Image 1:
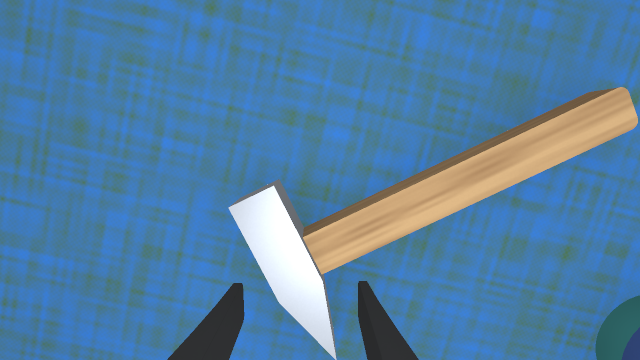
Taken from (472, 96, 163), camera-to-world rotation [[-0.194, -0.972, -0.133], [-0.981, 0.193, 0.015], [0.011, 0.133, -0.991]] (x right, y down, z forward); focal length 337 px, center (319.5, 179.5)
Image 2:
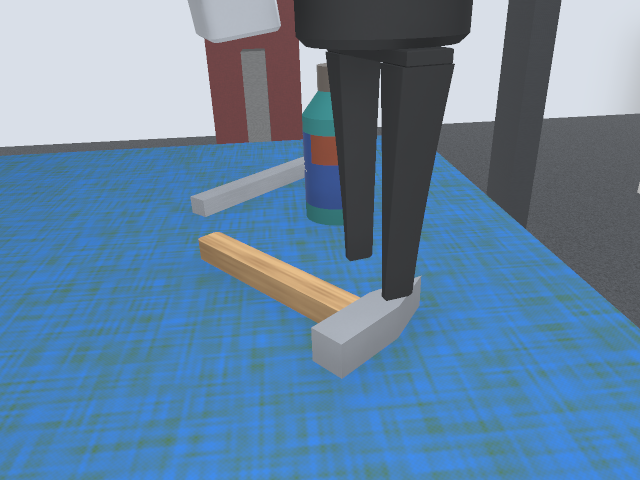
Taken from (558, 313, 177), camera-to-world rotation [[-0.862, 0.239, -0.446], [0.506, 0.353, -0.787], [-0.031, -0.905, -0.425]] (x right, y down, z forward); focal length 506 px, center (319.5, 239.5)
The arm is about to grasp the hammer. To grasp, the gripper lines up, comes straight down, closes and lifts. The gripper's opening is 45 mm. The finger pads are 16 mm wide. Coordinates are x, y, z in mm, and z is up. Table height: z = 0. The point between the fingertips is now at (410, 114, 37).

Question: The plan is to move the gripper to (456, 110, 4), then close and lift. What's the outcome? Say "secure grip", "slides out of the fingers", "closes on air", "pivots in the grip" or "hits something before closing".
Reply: slides out of the fingers

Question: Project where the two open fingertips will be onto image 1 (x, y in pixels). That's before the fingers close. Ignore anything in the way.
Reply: (246, 172) and (341, 171)

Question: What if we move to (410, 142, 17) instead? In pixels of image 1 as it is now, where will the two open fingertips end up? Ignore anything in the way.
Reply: (192, 290) and (291, 289)

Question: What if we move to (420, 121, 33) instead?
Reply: (223, 274) and (334, 272)
